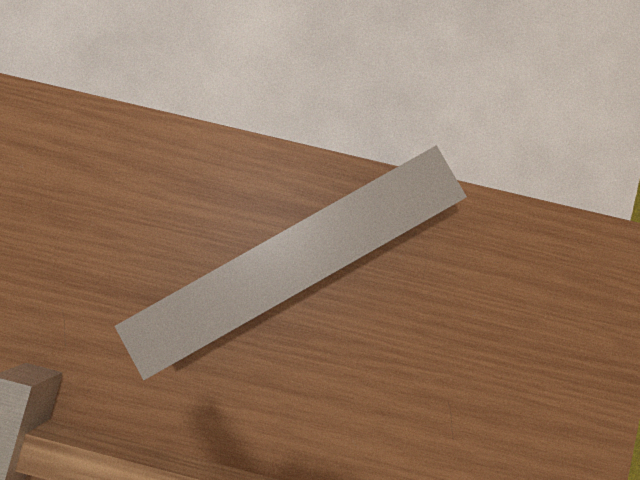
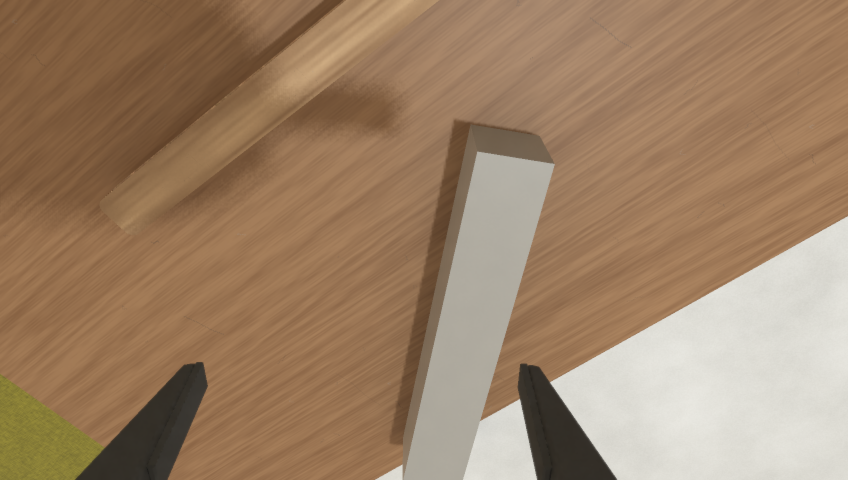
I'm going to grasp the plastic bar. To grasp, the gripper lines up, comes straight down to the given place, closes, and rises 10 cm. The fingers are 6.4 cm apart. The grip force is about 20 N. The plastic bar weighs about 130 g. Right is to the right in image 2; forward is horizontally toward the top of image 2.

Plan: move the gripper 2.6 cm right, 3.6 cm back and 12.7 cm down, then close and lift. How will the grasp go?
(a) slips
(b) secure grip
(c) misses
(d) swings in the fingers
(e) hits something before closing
b

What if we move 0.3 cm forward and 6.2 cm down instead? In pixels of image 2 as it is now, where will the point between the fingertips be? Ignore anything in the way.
(378, 225)

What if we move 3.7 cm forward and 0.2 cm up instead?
(352, 219)

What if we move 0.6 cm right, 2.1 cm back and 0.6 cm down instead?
(396, 427)

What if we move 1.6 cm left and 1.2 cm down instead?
(294, 339)

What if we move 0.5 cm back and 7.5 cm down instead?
(381, 227)

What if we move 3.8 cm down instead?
(373, 277)

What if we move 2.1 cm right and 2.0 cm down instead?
(458, 317)
